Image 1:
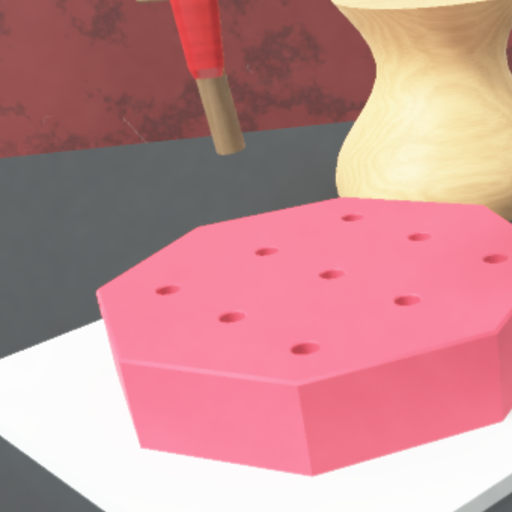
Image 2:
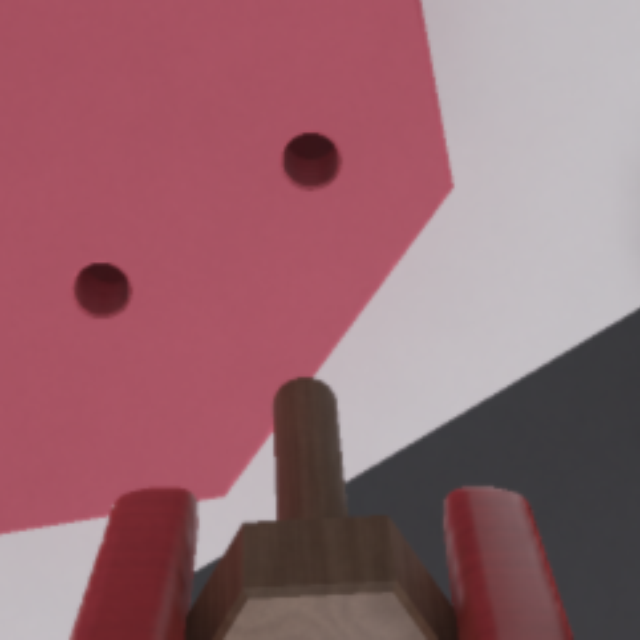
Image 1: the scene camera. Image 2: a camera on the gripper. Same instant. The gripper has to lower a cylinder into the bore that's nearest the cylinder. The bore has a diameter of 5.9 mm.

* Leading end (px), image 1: (231, 149)
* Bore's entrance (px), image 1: (305, 347)
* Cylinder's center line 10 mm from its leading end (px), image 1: (216, 97)
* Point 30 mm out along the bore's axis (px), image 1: (283, 209)
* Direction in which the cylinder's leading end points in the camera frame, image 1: [0.16, 0.85, 0.50]
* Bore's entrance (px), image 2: (310, 160)
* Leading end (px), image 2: (304, 405)
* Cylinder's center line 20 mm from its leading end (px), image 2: (313, 542)
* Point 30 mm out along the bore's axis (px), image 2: (308, 261)
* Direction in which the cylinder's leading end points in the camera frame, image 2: [-0.04, -0.31, 0.95]
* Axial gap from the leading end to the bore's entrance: 43 mm
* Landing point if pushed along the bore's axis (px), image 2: (308, 232)
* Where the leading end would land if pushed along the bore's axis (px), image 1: (267, 353)
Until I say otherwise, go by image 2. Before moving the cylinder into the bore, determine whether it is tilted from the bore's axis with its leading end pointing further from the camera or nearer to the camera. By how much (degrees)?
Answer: 5° nearer
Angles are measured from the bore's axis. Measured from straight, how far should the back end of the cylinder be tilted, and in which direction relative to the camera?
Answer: 5°, toward the camera
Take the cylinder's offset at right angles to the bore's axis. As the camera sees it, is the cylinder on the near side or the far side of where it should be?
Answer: the far side
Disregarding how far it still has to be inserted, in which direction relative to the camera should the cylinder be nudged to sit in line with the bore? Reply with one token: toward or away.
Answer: toward
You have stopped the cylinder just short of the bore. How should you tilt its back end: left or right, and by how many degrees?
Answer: Left, 2°
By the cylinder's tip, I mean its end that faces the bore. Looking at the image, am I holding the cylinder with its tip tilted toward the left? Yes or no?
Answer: Yes
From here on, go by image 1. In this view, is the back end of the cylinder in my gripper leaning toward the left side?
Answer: Yes
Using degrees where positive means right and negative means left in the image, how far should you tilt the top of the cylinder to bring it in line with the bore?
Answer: 5°
